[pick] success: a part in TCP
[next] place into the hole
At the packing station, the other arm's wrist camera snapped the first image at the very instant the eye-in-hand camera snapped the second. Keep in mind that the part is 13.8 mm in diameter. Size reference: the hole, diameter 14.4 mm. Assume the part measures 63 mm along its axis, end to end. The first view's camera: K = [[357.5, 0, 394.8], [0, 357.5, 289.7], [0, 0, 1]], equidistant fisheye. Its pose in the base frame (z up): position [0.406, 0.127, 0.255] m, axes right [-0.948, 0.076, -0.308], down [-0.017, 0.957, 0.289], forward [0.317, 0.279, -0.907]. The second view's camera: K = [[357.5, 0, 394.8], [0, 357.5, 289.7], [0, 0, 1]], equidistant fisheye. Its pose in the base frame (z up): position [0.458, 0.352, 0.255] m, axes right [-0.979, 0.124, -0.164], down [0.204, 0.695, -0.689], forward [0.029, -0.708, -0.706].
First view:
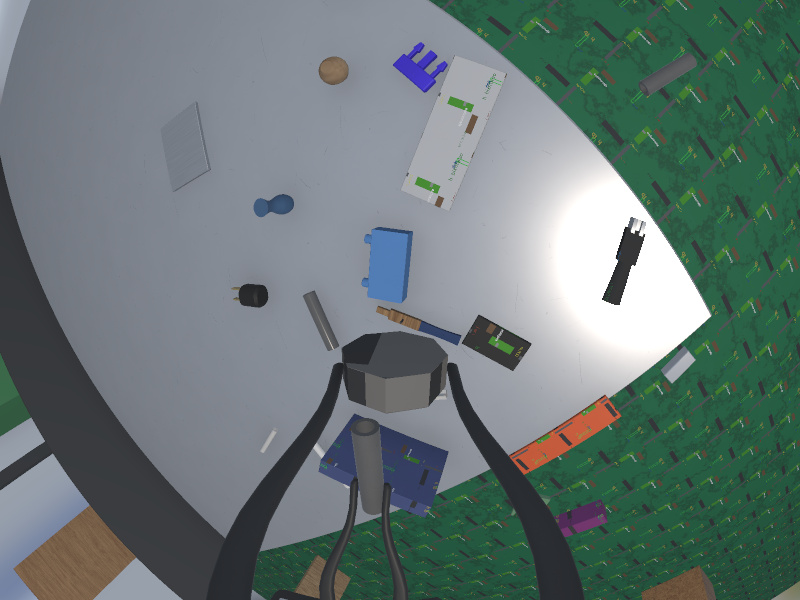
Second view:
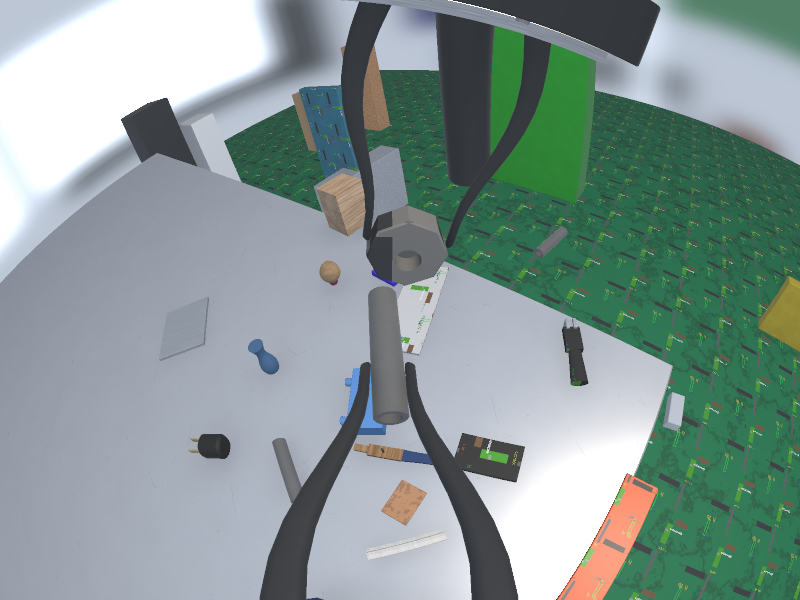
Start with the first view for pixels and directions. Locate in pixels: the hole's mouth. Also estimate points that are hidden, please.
[395, 381]
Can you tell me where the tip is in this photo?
[365, 426]
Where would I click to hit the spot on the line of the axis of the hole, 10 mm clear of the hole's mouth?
[395, 400]
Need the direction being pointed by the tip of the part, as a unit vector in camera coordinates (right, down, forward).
[-0.03, -0.95, -0.31]
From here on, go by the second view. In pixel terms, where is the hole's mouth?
[408, 260]
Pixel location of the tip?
[382, 296]
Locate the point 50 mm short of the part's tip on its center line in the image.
[389, 389]
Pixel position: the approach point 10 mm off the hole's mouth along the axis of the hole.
[409, 273]
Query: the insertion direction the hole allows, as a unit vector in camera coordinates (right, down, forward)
[-0.04, -0.69, 0.72]
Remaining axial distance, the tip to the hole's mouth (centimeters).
2.68 cm
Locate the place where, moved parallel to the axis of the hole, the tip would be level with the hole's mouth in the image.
[381, 261]
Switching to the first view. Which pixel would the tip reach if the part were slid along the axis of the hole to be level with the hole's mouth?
[363, 379]
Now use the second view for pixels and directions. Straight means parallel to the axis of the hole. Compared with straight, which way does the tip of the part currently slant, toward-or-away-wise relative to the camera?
Toward the camera
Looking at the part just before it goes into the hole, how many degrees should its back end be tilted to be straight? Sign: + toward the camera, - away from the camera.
+2.2°
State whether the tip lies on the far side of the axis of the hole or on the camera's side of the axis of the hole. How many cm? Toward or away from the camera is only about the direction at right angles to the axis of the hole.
Camera's side, 0.10 cm
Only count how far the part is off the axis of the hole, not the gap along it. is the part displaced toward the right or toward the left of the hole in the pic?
toward the left
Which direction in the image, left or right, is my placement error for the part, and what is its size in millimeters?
Left, 14.1 mm
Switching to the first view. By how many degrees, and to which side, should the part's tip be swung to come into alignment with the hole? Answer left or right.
2.6 degrees, right
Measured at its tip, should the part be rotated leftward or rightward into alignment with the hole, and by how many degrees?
Rightward, 2.6°
